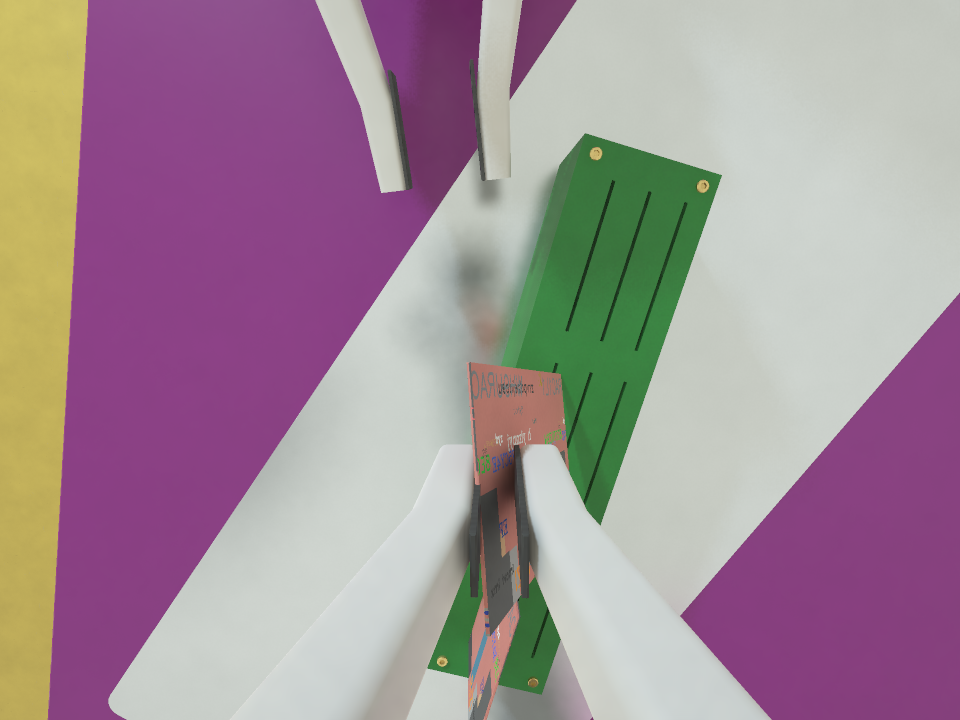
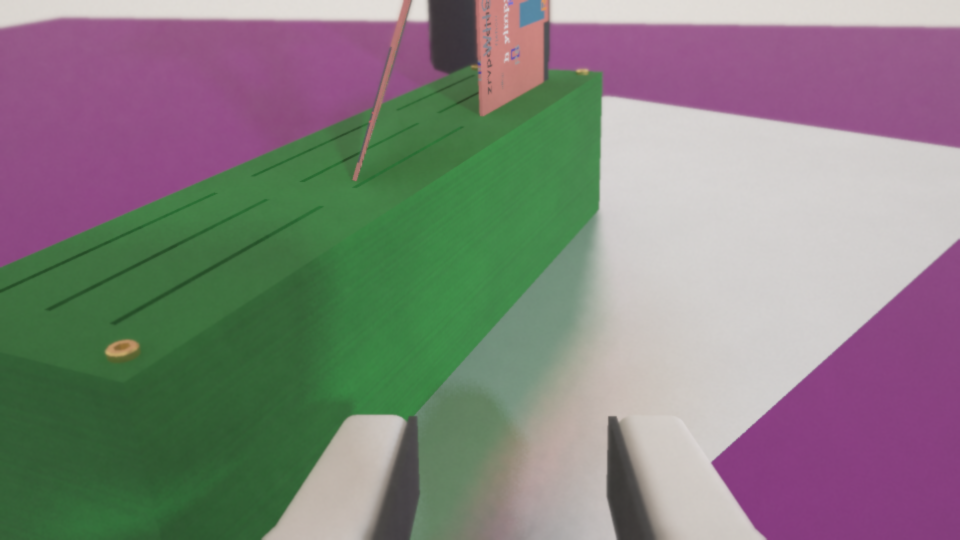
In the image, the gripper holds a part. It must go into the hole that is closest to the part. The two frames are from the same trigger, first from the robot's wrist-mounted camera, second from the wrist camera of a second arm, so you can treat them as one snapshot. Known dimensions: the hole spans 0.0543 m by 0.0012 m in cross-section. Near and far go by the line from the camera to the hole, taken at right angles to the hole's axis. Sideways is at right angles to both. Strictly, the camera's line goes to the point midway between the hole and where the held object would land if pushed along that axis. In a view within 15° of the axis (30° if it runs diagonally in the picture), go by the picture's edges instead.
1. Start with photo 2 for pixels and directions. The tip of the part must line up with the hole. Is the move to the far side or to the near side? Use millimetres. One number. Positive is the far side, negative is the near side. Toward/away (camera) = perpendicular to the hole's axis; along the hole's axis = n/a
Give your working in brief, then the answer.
Photo 2: tip at (374, 120), hole at (366, 149)
Photo 1: tip at (566, 448), hole at (569, 440)
Let g be the gap along the axis, d the offset away from photo 2's camera, and s the offset to the right in photo 2
s ≈ 2.6 mm
In photo 2 it looks 6.8 mm out along the axis: 0.97 g + 0.26 d = 6.8
In photo 1 it looks 1.8 mm out along the axis: 0.38 g + 0.9 d - 0.22 s = 1.8
Solving: g = 7.1 mm, d = -0.4 mm
Final answer: 0.4
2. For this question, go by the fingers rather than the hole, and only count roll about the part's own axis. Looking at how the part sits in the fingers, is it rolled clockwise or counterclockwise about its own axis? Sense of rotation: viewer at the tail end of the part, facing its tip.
counterclockwise
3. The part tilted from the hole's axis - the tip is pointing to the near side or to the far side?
far side
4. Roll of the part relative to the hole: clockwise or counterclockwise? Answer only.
counterclockwise
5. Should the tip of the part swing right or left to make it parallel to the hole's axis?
right
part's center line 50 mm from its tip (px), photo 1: (527, 468)
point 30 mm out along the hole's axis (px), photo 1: (587, 472)
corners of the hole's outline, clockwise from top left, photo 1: (588, 374), (592, 375), (550, 502), (547, 502)
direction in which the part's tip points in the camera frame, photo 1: [0.37, 0.05, 0.93]
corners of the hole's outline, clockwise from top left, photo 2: (302, 180), (414, 123), (418, 124), (306, 180)
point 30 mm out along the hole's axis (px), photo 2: (354, 22)
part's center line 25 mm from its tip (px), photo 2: (401, 26)
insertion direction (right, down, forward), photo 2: [0.04, 0.91, 0.40]
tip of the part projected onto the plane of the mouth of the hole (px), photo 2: (376, 149)
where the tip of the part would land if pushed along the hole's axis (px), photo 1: (562, 441)
